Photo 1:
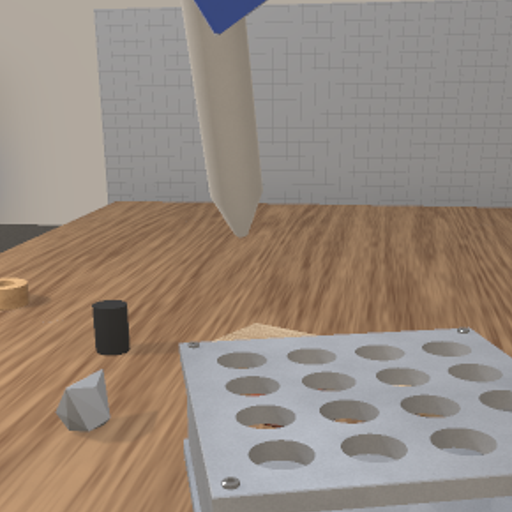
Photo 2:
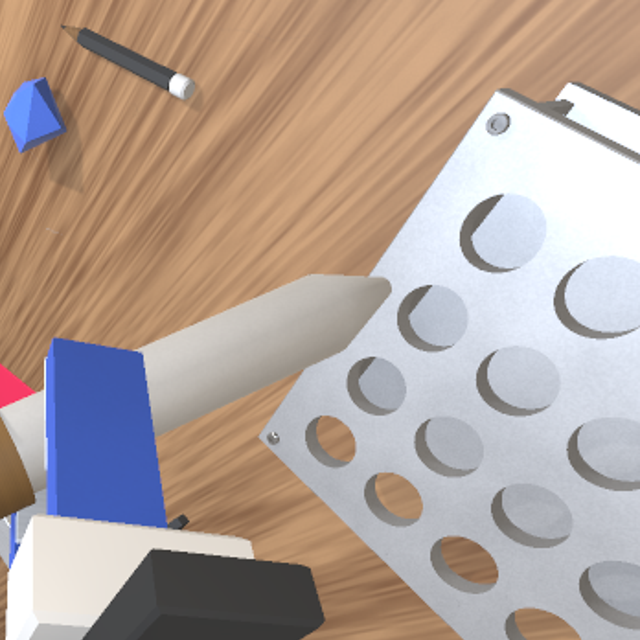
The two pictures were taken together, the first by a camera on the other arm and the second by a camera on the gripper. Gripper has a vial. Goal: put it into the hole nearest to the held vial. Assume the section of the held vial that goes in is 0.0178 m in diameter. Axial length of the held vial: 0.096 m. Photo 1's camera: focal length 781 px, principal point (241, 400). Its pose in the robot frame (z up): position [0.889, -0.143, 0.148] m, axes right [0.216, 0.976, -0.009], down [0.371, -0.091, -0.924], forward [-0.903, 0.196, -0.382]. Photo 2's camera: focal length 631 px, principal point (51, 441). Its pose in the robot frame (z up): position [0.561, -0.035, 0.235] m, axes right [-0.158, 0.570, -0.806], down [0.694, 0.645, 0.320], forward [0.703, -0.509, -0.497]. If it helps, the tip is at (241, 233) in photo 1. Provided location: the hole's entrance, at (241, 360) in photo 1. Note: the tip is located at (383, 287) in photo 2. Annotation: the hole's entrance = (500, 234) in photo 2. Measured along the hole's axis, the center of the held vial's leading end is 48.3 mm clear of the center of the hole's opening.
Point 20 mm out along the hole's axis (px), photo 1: (241, 308)
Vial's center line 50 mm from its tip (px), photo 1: (223, 90)
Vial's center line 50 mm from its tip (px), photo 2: (183, 376)
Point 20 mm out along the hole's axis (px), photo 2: (462, 247)
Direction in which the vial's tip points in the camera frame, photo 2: [0.90, -0.40, 0.16]
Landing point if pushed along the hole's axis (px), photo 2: (486, 249)
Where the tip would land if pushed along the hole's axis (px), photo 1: (242, 364)
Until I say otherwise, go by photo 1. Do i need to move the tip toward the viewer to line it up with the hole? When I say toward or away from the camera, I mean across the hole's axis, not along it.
No
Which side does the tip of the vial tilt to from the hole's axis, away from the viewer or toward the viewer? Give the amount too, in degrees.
Away, 20.0 degrees
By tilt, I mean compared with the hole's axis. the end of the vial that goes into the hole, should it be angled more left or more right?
left
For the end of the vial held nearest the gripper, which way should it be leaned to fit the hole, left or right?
right
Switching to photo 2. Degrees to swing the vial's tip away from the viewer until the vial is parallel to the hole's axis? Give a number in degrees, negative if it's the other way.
20.5
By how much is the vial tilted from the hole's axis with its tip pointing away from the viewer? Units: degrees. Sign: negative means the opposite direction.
-20.5
